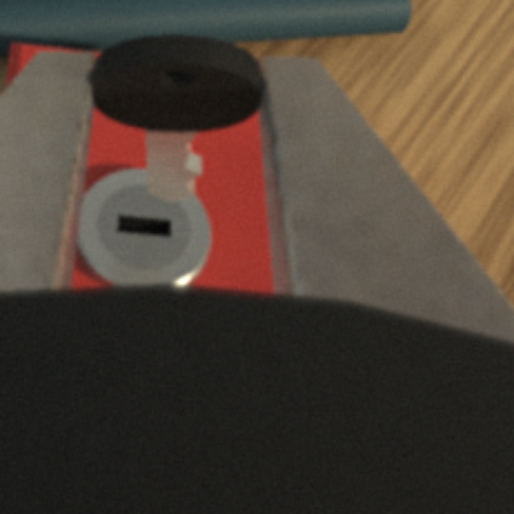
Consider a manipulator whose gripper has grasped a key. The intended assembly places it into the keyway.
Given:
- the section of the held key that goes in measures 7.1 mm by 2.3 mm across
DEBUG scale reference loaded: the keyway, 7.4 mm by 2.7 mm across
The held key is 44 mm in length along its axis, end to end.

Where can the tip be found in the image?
(174, 192)

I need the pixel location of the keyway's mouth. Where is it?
(144, 226)

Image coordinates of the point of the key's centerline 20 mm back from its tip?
(175, 135)

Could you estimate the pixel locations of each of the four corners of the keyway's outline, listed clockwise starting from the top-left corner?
(117, 214), (170, 220), (170, 237), (117, 232)

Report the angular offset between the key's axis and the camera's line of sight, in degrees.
20

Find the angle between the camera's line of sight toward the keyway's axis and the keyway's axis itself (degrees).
33

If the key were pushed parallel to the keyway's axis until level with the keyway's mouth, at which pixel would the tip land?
(163, 229)

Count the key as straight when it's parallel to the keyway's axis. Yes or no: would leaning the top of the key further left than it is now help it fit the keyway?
no

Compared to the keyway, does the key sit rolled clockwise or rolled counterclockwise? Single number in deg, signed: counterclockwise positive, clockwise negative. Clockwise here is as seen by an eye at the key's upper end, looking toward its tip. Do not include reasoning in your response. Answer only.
0

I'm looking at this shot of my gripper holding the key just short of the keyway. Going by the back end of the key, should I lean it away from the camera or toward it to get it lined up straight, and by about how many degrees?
Away from the camera, 15°

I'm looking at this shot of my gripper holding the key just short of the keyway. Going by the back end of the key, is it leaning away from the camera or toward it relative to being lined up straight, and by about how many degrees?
Toward the camera, 15°
